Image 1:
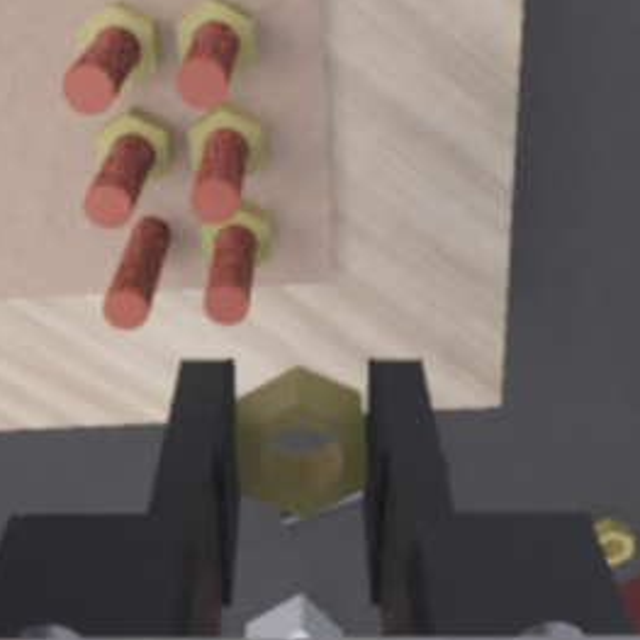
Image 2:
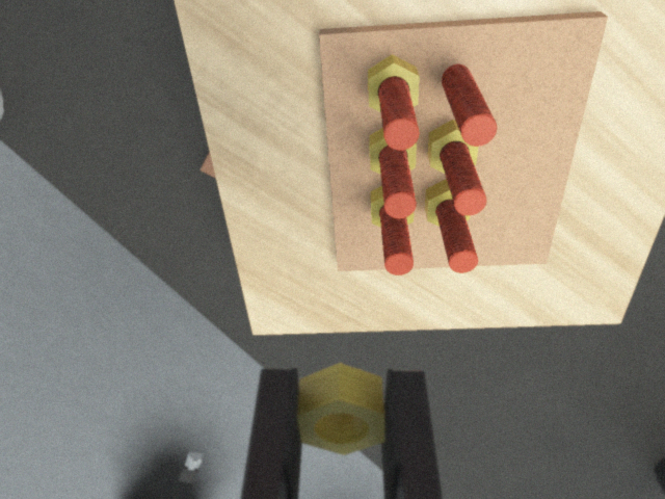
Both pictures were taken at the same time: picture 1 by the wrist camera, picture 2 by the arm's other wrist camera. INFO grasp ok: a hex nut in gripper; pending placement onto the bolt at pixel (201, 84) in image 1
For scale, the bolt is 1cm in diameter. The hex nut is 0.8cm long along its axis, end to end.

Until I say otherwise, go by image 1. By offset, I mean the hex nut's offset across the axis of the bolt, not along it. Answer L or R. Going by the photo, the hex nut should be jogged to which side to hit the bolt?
L

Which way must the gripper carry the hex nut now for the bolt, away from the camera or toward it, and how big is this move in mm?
Toward the camera, 22.3 mm.

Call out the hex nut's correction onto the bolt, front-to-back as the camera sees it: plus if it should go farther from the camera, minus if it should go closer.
-22.3 mm

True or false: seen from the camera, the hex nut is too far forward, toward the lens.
False
